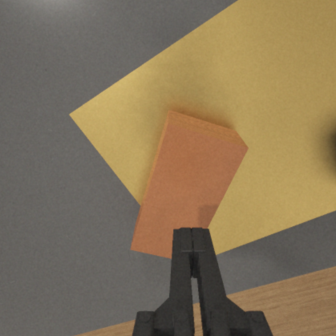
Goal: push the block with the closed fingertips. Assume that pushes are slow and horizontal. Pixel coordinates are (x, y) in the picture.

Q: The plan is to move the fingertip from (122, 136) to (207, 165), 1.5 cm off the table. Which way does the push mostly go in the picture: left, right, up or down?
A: right

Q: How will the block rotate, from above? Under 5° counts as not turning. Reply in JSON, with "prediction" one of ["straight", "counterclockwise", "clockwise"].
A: {"prediction": "clockwise"}
